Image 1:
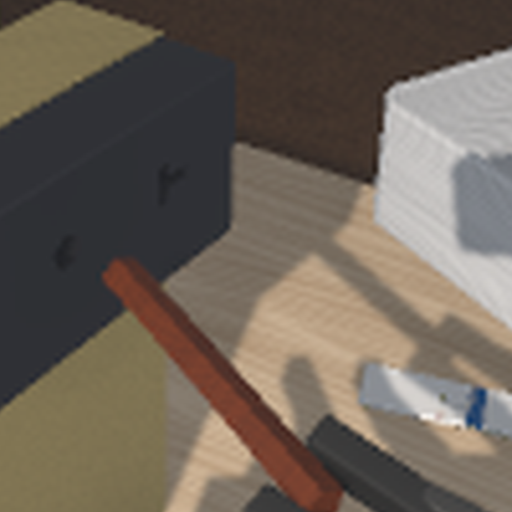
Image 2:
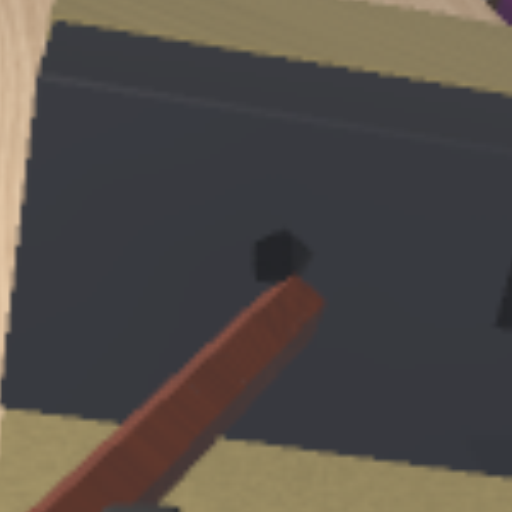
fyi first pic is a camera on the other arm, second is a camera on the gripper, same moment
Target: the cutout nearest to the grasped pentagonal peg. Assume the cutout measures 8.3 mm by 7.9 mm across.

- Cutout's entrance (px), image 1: (67, 252)
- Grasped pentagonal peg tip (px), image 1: (120, 273)
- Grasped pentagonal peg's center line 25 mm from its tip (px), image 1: (182, 343)
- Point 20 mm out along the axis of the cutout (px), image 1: (143, 290)
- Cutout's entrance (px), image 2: (280, 259)
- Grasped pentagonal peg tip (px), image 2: (295, 307)
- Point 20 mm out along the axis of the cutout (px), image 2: (285, 333)
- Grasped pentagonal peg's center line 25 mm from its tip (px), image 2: (217, 385)
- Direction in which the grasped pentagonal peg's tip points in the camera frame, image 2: [0.35, -0.33, 0.88]
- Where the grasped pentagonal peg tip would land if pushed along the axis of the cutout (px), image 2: (291, 260)
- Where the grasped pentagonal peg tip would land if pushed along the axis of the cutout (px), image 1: (72, 249)
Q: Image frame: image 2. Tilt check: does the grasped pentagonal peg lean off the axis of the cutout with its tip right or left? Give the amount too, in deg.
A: 21 degrees right
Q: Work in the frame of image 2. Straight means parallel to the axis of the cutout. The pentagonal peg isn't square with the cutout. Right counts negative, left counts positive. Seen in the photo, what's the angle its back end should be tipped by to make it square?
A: -21°
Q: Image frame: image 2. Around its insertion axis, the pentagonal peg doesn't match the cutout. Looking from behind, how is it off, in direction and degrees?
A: Counter-clockwise by 10°
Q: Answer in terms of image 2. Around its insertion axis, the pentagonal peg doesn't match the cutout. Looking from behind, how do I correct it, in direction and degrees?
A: Clockwise by 10°
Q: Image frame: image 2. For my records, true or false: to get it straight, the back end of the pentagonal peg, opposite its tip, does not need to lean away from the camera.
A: False
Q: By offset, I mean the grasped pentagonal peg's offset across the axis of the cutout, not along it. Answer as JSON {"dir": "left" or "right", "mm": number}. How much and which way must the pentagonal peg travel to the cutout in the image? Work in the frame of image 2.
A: {"dir": "left", "mm": 1}
